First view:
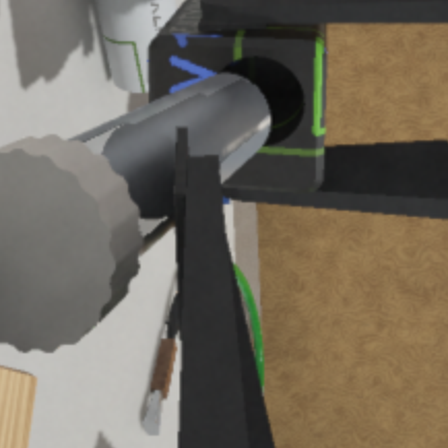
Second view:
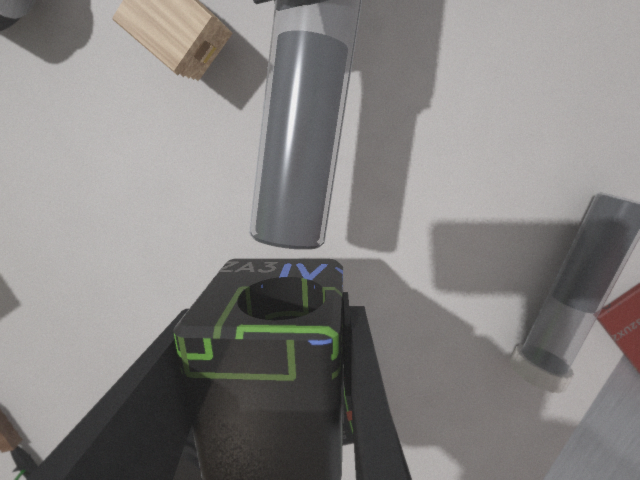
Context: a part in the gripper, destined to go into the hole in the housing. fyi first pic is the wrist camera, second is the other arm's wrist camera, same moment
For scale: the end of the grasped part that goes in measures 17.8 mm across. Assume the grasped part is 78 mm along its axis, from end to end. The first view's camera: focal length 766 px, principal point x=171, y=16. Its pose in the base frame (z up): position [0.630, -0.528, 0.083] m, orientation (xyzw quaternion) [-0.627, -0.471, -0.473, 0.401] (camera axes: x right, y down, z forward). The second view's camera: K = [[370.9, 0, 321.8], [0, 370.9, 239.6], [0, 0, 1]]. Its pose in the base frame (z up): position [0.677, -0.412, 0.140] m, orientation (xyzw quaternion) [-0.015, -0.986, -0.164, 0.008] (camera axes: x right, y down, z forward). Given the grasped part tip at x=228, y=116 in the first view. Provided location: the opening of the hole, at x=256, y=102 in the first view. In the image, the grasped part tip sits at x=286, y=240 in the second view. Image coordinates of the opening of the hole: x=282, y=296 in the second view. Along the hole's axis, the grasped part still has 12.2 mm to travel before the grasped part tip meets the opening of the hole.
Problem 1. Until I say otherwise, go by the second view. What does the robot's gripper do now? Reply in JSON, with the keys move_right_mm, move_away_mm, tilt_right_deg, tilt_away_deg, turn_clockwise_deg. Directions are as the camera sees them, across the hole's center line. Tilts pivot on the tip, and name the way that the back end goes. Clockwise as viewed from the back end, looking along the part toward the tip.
{"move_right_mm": -1.9, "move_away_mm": -4.3, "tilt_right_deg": -11, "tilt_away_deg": -8, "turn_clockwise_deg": 0}
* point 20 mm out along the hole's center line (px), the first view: x=247, y=137
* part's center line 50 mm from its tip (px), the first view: x=127, y=182
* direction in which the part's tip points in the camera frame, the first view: [0.35, -0.06, 0.93]
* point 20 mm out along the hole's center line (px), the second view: x=276, y=214
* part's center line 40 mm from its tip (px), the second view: x=311, y=60
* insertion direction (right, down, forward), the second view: [0.03, 0.94, 0.34]
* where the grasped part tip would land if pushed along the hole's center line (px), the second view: x=289, y=287
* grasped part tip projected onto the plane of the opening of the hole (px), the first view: x=235, y=96

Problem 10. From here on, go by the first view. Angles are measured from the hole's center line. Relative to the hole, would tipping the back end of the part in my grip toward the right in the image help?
Yes
